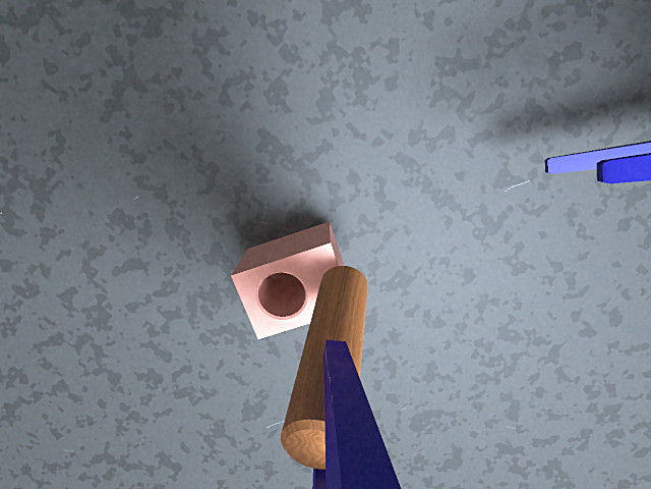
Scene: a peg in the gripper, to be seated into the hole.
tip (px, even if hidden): (344, 283)
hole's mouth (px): (281, 295)
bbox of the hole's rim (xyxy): [257, 273, 305, 317]
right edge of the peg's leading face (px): (364, 286)
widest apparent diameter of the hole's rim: 48 px
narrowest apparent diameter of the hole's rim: 44 px
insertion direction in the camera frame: [0.00, -0.28, 0.96]
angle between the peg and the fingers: 16 degrees
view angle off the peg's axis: 35 degrees
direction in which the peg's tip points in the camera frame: [0.14, -0.49, 0.86]
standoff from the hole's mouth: 3.8 mm
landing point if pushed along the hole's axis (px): (344, 280)
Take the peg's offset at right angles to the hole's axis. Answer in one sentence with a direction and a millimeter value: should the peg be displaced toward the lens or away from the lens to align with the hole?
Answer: It should be displaced 10.8 mm away from the lens.
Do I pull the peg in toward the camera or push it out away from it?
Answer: Push it out away from the camera, 10.8 mm.
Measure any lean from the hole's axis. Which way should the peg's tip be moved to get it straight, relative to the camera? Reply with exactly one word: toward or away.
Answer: away
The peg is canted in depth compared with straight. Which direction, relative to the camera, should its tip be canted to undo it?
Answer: Away from the camera
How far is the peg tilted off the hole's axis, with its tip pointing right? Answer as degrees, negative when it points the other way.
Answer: 7
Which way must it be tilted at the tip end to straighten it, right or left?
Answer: left
